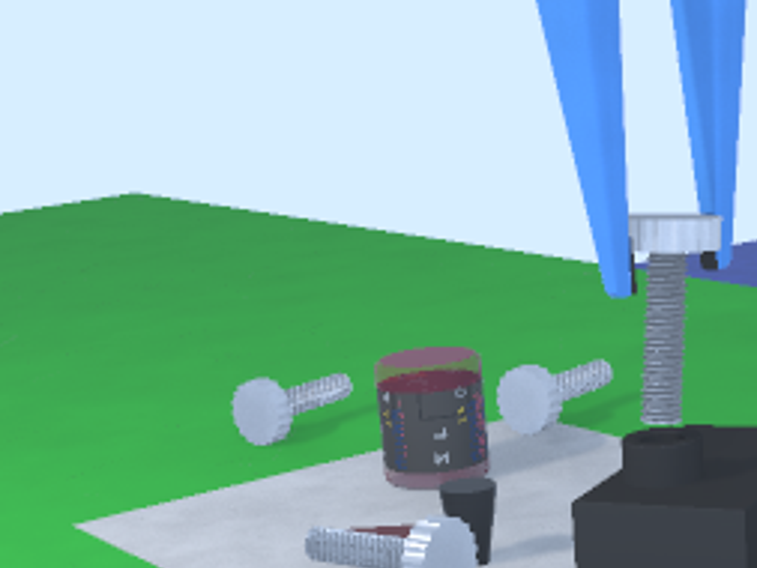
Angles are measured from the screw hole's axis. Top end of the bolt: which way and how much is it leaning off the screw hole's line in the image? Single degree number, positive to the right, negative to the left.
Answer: 5.0°
